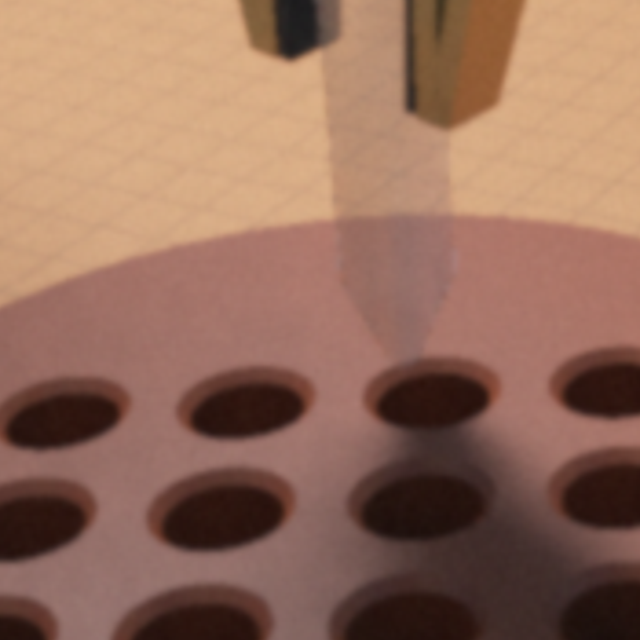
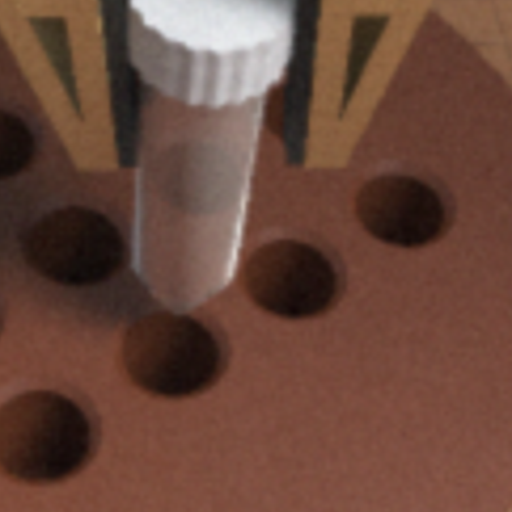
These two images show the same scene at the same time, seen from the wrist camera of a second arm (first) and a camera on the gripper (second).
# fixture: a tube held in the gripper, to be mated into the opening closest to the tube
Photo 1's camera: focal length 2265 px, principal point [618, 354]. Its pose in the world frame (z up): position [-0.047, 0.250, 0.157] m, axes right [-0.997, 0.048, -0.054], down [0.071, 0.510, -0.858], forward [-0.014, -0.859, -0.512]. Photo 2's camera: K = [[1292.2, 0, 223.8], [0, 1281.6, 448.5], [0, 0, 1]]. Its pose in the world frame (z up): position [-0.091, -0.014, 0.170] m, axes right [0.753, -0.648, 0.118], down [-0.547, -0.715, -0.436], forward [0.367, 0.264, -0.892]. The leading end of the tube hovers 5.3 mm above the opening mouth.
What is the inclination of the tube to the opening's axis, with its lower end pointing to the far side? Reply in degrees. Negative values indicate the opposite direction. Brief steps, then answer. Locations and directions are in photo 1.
Lower end at [403, 361]
30 mm back along its center line: [386, 99]
If it were straight, that would be at [372, 101]
The difference has a component of 0.0 px to the far side
At about 4.14 px/mm, that's 0.0 / 4.14 = 0.0 mm
Its back end leans asin(0.0 / 30) = 0° that way
Answer: 0
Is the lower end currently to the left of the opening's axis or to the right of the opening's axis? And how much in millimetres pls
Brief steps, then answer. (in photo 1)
Lower end at [403, 361], opening at [432, 392]
Gap along the axis ≈ 5.3 mm
Pushed straight in, it lands at [408, 404]
Its miss has a component of 24.4 px left
Scale that way ≈ 9.39 px/mm
Offset = 24.4 / 9.39 = 2.6 mm
Answer: 2.6 mm left
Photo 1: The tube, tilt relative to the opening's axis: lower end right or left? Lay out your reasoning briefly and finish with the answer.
Lower end at [403, 361]
30 mm back along its center line: [386, 99]
If it were straight, that would be at [372, 101]
The difference has a component of 13.4 px right
At about 10.19 px/mm, that's 13.4 / 10.19 = 1.3 mm
Its back end leans asin(1.3 / 30) = 2° that way, so its lower end points left
Answer: left
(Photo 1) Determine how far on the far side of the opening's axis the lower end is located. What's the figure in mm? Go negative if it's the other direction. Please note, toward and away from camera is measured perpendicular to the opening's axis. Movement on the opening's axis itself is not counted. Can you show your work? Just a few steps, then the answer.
Photo 1: lower end at [403, 361], opening at [432, 392]
Photo 2: lower end at [178, 304], opening at [171, 347]
Let g be the gap along the axis, d the offset away from photo 1's camera, and s the offset to the right in photo 1
s ≈ -2.6 mm
In photo 1 it looks 3.5 mm out along the axis: 0.85 g + 0.52 d = 3.5
In photo 2 it looks 5.5 mm out along the axis: 0.51 g - 0.52 d - 0.68 s = 5.5
Solving: g = 5.3 mm, d = -2.0 mm
Answer: -2.0
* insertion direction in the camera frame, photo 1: [0.05, 0.86, 0.51]
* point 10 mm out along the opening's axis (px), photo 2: [178, 305]
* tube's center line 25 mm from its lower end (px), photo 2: [192, 183]
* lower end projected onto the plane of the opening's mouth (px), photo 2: [175, 326]
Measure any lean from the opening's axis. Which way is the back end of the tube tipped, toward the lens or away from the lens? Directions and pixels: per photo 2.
Toward the lens
